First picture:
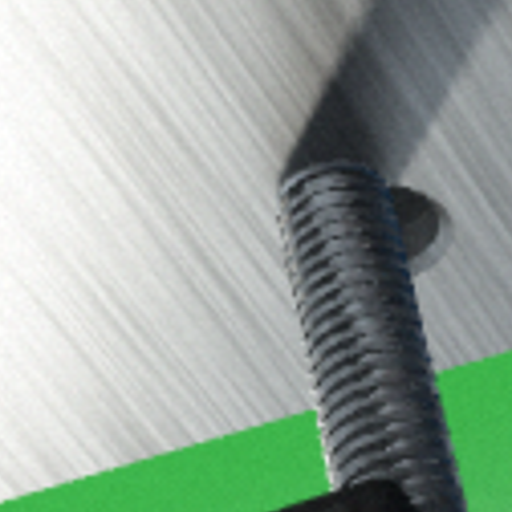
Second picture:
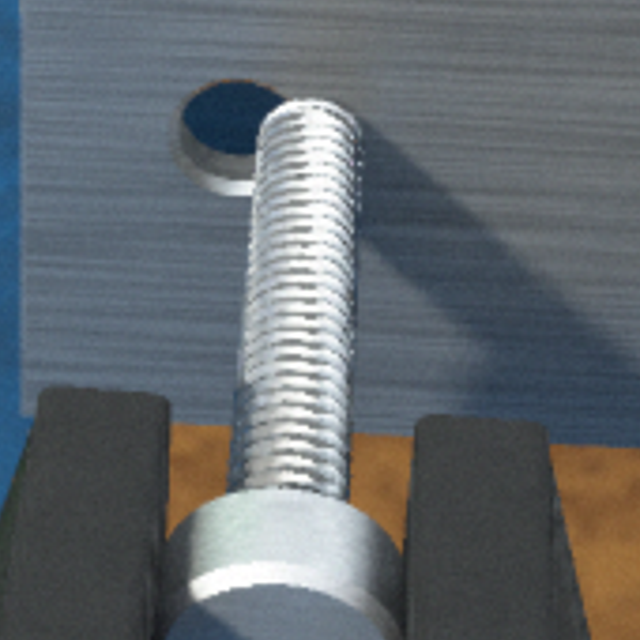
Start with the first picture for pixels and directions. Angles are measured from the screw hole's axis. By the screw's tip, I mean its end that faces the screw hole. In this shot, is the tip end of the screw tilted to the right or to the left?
It's tilted to the left.
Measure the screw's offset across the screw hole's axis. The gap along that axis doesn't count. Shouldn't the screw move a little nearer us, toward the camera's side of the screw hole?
No
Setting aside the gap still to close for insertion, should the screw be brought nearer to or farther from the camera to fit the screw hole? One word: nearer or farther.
farther
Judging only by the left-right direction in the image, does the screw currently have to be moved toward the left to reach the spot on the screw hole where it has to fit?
No
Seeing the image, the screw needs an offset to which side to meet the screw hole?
The right
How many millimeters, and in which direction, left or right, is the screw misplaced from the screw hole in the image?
1.8 mm, left
